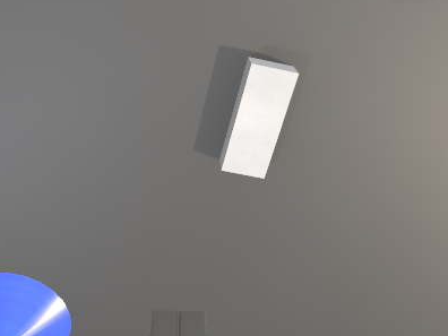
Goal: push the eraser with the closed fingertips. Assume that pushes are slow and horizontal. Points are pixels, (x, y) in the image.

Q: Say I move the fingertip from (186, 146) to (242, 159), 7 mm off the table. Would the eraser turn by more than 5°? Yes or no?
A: Yes
